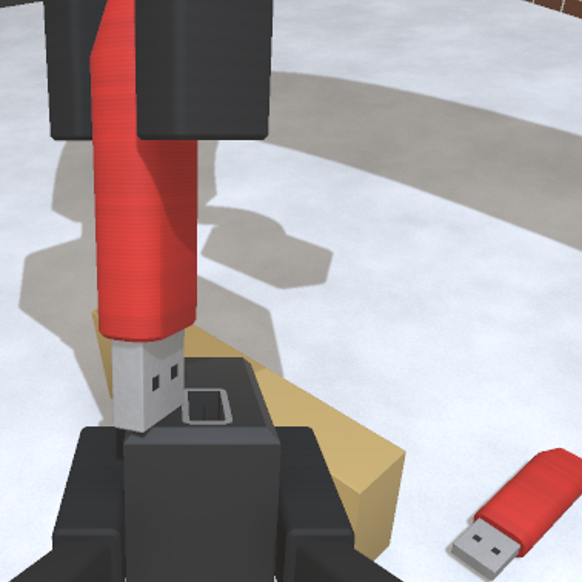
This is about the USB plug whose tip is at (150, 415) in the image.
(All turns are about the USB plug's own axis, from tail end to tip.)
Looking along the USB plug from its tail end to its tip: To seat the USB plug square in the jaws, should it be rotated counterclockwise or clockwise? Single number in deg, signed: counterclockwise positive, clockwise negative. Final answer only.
-28
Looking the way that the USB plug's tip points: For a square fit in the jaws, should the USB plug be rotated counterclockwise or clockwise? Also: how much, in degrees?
Clockwise, 28°
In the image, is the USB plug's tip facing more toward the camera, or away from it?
Away
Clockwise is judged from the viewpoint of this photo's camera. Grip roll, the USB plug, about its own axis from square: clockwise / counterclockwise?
Counterclockwise
